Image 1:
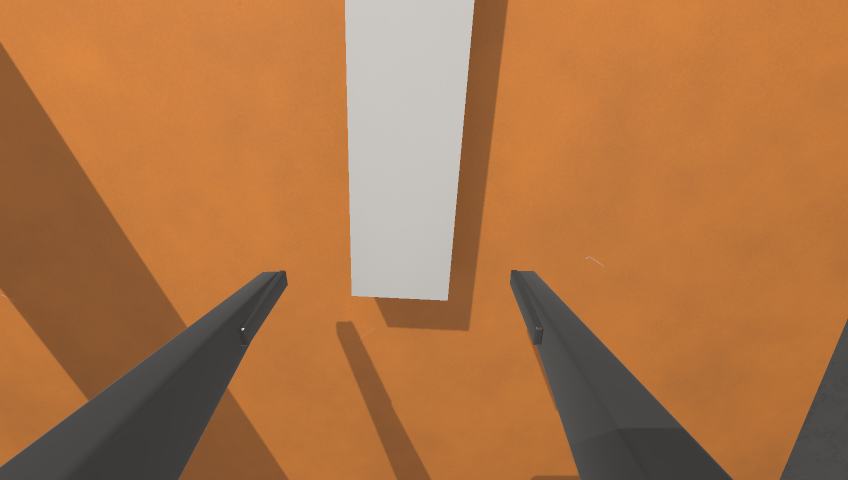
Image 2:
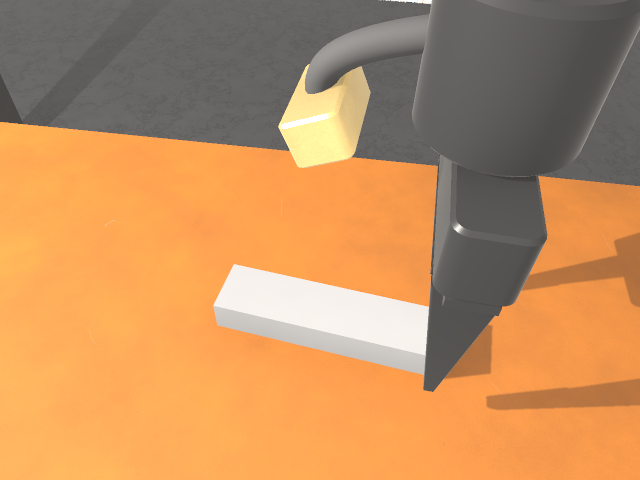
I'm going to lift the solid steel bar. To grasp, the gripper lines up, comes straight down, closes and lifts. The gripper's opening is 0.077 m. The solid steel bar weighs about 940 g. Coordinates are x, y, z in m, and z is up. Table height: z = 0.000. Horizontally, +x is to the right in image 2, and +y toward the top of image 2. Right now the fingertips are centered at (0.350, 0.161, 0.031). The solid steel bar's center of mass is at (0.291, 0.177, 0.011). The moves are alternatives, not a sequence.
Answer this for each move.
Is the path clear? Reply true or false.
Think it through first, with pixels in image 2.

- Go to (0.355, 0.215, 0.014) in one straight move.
Path of the gripper's tip: (431, 322) to (423, 272)
Height above the table: 0.031 m to 0.014 m
After 0.030 m, a finger hits the solid steel bar at (427, 345).
Answer: false

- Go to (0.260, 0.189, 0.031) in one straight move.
Path of the gripper's tip: (431, 322) to (285, 285)
Height above the table: 0.031 m to 0.031 m
Nothing is in the way.
Answer: true

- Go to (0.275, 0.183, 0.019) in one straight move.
Path of the gripper's tip: (431, 322) to (308, 304)
Height above the table: 0.031 m to 0.019 m
Nothing is in the way.
Answer: true
